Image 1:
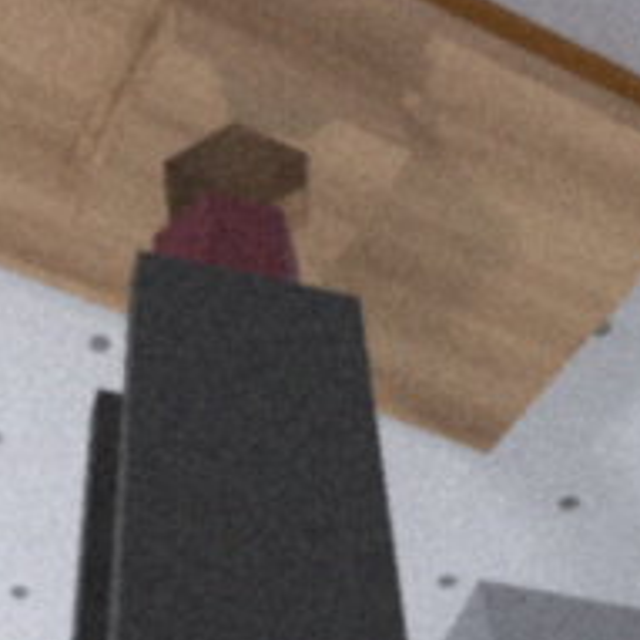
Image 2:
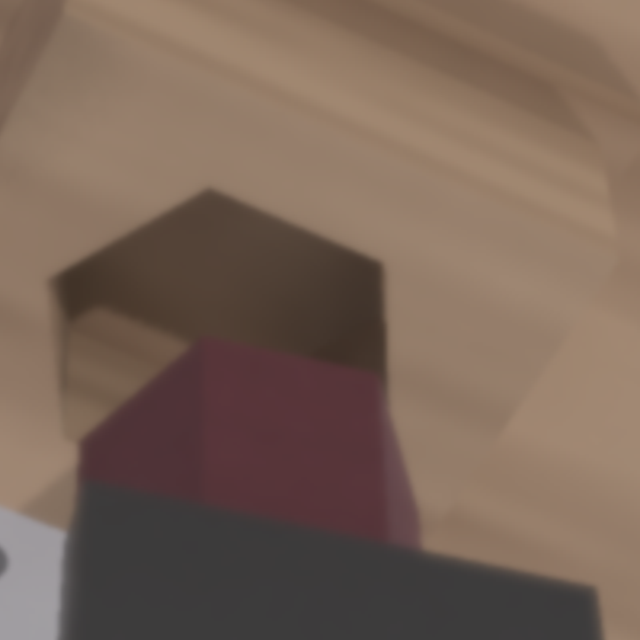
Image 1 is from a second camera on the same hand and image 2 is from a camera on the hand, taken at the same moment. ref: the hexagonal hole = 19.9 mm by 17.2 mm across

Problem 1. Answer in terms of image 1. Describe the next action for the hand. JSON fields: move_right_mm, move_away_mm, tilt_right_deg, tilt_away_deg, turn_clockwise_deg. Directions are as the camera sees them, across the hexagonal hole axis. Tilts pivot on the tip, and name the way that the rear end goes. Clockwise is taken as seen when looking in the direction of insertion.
{"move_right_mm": 1.5, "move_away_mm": -0.3, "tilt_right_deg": 0, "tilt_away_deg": 0, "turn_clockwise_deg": 12}
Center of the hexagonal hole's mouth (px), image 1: [237, 193]
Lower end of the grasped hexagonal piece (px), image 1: [226, 252]
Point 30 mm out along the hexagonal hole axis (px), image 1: [244, 358]
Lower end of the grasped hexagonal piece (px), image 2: [250, 477]
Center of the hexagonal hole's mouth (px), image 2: [220, 352]
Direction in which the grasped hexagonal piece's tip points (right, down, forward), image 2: [0.00, -0.64, 0.77]
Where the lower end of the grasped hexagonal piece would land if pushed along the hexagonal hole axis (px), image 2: [249, 347]
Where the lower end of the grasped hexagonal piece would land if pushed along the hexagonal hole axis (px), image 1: [225, 195]
